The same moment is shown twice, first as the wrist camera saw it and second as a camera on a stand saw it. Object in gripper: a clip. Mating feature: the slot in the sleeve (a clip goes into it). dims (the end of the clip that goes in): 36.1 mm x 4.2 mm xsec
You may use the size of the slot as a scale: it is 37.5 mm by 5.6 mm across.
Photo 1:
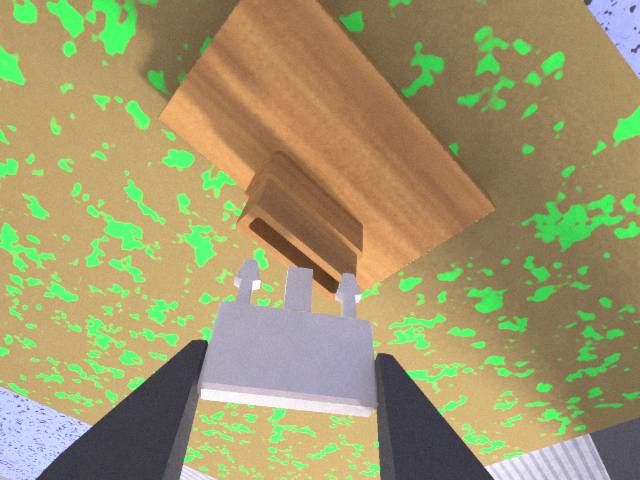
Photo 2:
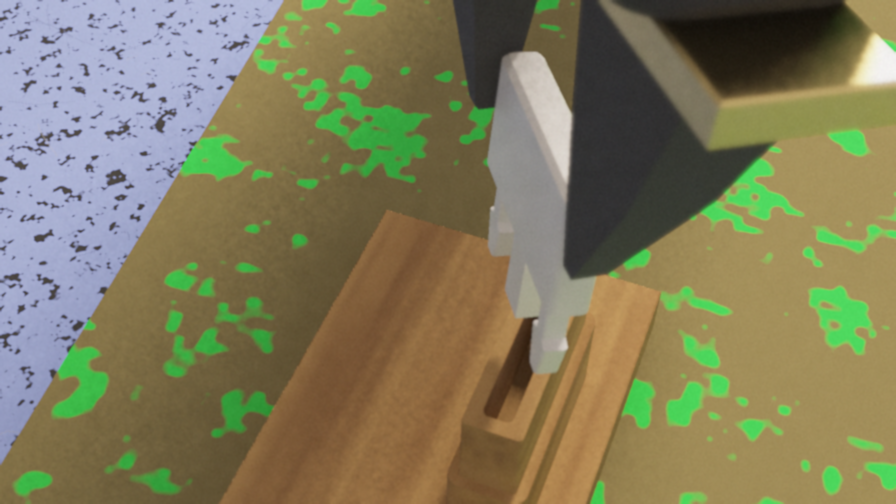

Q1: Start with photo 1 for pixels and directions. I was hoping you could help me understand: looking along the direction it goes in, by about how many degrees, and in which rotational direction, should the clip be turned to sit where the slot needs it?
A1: 33° clockwise
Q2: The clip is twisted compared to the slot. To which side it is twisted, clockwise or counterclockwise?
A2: Counterclockwise
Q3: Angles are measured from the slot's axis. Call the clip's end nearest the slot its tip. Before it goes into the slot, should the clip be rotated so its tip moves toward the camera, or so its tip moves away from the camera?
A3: It should be rotated so its tip moves away from the camera.
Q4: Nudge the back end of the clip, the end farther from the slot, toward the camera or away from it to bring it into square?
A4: Toward the camera
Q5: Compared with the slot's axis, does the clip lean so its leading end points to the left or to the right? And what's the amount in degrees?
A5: left, 6 degrees
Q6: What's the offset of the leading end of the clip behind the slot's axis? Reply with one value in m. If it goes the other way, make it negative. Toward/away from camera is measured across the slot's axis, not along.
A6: -0.0021
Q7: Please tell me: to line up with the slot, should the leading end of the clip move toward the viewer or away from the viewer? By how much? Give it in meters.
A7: away, 0.0021 m
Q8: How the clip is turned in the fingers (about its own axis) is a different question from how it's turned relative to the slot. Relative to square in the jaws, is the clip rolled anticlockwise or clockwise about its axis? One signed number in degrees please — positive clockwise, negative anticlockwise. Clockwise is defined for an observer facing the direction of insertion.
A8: 5
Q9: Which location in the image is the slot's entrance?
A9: [298, 258]
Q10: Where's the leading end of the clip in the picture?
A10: [299, 271]
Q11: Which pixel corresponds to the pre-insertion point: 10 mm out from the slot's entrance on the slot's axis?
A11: [293, 279]
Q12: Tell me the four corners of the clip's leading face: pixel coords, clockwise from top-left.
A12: [245, 258], [354, 274], [351, 283], [244, 267]
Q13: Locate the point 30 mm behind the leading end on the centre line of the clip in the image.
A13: [291, 363]
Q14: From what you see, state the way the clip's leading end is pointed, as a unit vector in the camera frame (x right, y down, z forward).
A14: [0.03, -0.68, 0.73]
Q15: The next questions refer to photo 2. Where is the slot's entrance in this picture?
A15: [531, 337]
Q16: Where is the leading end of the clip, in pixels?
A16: [521, 304]
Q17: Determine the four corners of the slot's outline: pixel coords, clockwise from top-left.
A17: [549, 259], [577, 268], [511, 424], [481, 414]
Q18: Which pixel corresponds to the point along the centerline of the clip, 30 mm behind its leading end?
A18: [546, 170]
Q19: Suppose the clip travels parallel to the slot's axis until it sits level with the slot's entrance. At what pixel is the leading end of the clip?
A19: [518, 333]
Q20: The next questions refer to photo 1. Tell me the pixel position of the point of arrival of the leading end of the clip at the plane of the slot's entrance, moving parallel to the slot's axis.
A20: [303, 254]
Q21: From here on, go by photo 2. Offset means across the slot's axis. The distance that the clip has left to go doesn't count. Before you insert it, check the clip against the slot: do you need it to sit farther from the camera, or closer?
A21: Closer
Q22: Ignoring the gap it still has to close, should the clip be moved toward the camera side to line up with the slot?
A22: Yes
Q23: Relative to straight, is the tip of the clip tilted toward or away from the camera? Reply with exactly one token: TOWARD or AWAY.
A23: TOWARD
